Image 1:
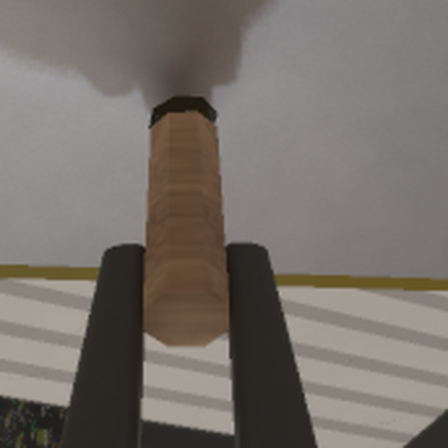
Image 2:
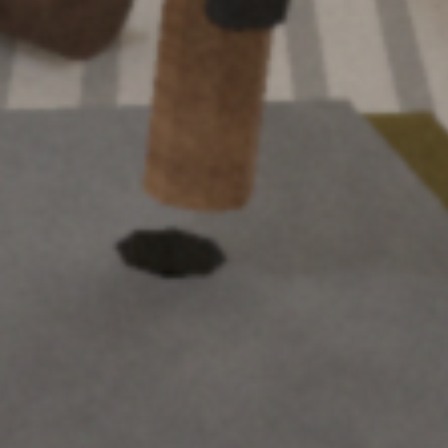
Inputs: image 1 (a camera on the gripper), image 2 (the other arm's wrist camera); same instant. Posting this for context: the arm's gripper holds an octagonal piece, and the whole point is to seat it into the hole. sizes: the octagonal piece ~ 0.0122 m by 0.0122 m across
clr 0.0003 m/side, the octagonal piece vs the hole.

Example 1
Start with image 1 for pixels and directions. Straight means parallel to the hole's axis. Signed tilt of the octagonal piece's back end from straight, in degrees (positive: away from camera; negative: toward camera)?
-4°
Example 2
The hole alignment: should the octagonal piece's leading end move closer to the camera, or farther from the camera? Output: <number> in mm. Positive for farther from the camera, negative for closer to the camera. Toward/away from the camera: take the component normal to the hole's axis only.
3.2
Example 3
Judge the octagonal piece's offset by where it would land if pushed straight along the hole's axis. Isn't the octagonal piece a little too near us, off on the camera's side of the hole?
Yes
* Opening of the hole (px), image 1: (183, 120)
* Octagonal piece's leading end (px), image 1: (184, 137)
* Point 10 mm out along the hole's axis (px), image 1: (188, 162)
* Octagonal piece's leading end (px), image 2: (197, 194)
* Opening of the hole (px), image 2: (170, 252)
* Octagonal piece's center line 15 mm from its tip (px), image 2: (211, 71)
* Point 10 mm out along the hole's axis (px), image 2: (178, 176)
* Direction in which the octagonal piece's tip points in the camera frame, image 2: [-0.11, 0.90, 0.41]
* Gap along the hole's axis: 7.1 mm
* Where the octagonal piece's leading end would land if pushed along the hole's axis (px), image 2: (191, 247)
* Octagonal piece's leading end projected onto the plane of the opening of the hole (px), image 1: (180, 108)
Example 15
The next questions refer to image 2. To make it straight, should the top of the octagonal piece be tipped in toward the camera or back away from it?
It should be tipped 6 degrees in toward the camera.
